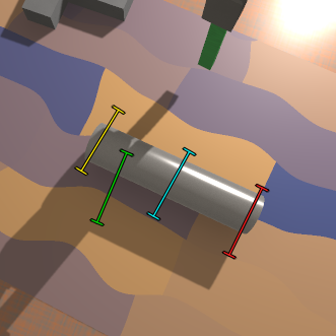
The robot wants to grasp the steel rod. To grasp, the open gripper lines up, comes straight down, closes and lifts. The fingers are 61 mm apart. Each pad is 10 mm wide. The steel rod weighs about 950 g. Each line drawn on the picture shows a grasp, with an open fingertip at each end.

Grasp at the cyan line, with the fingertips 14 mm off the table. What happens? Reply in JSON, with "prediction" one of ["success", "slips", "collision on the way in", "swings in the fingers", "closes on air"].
{"prediction": "success"}
